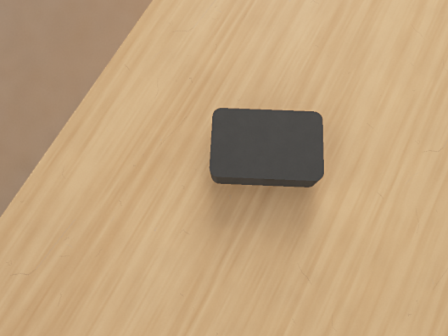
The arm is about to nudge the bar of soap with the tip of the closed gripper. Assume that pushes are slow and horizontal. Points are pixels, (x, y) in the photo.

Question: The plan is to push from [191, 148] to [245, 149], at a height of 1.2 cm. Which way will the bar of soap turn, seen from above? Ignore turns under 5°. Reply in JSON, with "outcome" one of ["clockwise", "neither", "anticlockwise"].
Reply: {"outcome": "neither"}
